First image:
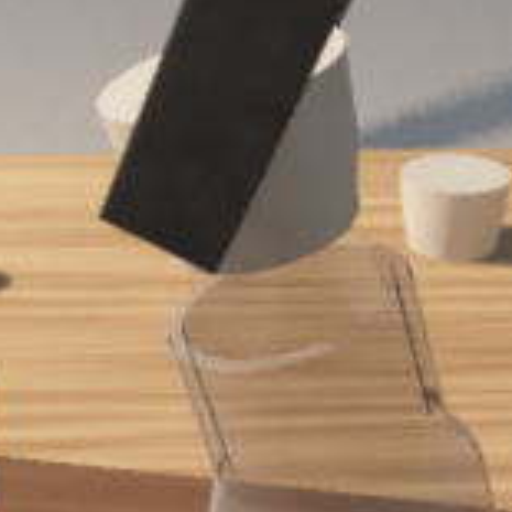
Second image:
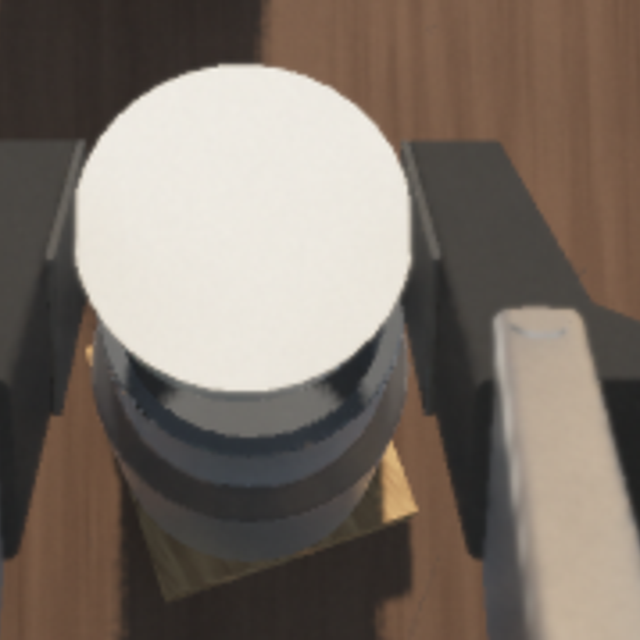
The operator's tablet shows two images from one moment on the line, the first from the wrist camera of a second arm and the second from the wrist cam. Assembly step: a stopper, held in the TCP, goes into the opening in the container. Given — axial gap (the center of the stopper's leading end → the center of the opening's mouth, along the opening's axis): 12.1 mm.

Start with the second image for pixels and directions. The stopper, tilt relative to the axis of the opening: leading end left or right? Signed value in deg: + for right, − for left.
-0.7

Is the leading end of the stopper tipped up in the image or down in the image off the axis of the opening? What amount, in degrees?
1.2 degrees up
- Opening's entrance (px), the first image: [287, 299]
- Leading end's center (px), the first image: [264, 229]
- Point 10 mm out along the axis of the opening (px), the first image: [268, 238]
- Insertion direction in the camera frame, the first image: [0.26, 0.82, 0.51]
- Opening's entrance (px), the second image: [251, 303]
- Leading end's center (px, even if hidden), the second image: [240, 279]
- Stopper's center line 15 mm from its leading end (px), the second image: [242, 245]
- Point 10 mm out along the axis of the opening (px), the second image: [251, 282]
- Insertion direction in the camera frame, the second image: [0.00, 0.31, 0.95]
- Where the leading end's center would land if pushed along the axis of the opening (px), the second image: [240, 305]
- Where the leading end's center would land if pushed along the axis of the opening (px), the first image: [287, 303]

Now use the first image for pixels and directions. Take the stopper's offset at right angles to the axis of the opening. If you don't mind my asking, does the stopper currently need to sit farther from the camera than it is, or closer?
farther

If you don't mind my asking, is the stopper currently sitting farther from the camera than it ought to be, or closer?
closer
